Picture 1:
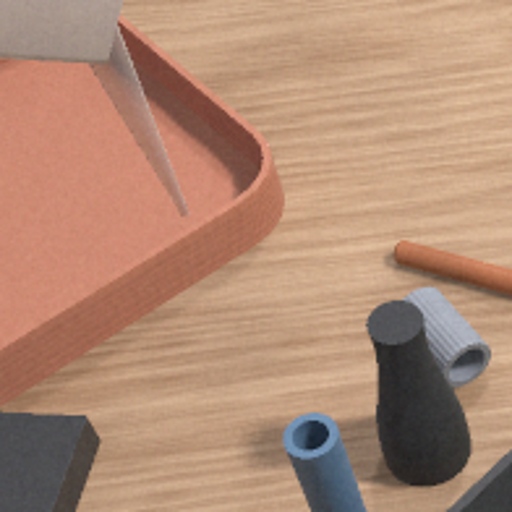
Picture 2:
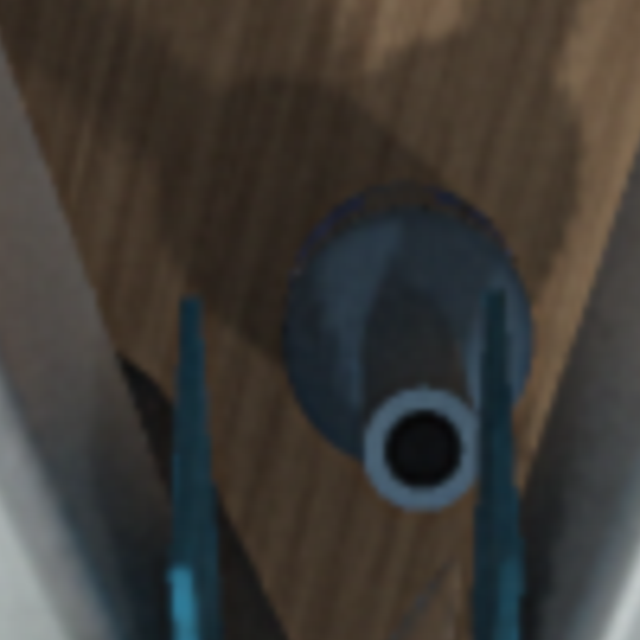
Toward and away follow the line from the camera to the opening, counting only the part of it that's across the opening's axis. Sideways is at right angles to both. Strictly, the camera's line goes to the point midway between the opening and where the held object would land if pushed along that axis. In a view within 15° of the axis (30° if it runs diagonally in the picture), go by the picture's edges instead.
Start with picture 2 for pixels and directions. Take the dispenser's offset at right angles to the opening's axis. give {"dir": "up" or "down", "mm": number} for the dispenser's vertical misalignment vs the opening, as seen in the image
{"dir": "up", "mm": 6.8}

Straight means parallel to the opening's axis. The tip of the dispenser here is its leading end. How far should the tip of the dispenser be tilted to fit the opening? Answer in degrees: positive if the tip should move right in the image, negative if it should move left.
-7.1°
